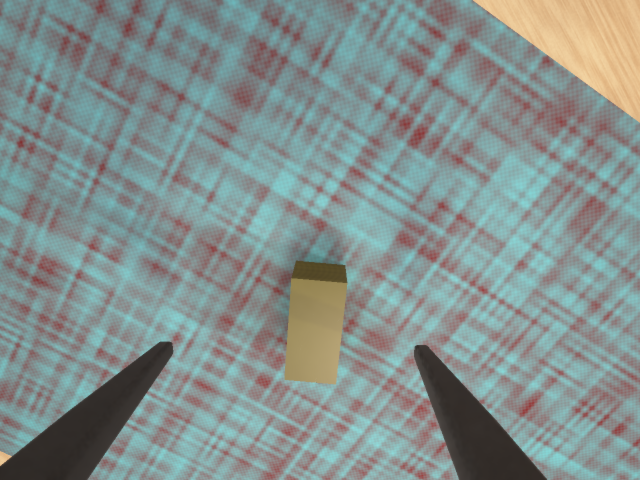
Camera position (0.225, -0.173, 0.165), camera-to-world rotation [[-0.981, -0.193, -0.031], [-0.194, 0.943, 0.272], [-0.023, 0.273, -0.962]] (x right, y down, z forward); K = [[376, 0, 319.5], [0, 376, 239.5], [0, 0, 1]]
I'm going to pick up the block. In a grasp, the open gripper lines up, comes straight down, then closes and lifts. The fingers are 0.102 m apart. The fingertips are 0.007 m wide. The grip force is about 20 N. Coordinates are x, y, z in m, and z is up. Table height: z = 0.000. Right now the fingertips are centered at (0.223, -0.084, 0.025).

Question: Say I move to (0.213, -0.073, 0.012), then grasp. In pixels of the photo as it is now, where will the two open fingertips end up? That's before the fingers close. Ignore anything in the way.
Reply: (203, 357) and (422, 360)

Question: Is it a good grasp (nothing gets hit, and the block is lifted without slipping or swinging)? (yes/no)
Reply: yes

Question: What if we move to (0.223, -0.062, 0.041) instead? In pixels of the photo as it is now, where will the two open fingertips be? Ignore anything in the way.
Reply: (152, 418) and (407, 423)

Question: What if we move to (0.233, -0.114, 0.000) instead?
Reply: (177, 259) and (397, 261)

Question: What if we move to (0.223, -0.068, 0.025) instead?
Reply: (169, 380) and (404, 383)
